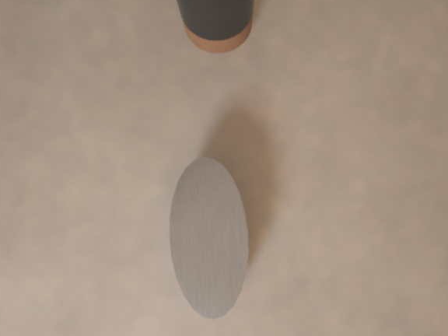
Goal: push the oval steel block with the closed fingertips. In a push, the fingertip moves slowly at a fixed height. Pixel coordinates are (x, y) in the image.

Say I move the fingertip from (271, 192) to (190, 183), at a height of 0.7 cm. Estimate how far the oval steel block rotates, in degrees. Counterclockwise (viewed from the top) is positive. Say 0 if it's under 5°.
40
